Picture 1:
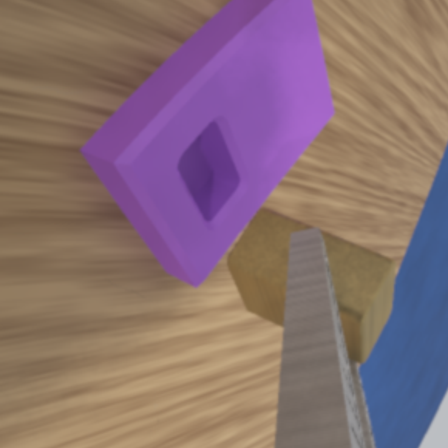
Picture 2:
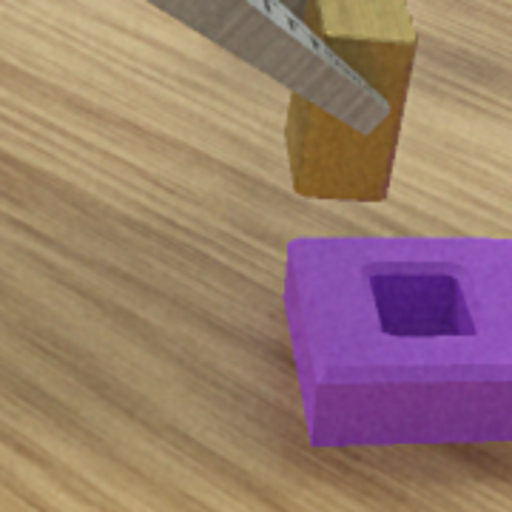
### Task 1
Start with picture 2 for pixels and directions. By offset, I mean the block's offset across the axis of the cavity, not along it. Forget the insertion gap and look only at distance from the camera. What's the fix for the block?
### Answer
Move it away from the camera.
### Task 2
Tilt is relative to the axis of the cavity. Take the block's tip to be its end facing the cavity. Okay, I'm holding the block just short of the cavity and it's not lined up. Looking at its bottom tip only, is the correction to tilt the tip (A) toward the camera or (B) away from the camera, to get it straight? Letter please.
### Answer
A
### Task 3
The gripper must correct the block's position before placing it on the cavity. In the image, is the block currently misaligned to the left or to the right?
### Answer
To the left
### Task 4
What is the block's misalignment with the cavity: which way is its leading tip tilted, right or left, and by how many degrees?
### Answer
Left, 5 degrees
